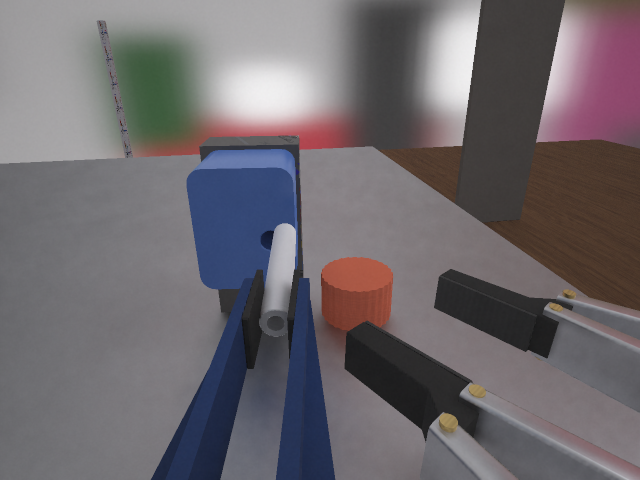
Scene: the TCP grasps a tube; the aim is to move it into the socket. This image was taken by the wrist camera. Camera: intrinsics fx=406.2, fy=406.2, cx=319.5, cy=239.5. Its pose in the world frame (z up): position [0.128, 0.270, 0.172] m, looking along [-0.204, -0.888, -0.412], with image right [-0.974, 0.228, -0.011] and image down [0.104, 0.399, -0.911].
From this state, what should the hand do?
Shift the tube 6.8 mm to the left and 15.6 mm away from the viewer. Then guide it straight in.
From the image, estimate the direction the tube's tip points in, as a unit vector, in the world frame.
[-0.19, -0.98, 0.00]
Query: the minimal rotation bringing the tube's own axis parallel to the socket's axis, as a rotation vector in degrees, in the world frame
[0, 0, 0]
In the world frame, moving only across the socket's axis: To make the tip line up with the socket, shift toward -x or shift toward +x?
+x
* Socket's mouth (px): x=270, y=240
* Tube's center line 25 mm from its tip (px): x=282, y=256
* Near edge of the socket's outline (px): x=272, y=231
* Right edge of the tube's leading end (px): x=296, y=235
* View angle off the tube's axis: 23.5°
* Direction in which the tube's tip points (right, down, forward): [-0.04, -0.41, 0.91]
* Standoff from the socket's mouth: 23.0 mm
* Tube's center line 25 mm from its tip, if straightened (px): x=282, y=256
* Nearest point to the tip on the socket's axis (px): x=267, y=259
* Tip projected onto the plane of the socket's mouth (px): x=286, y=216
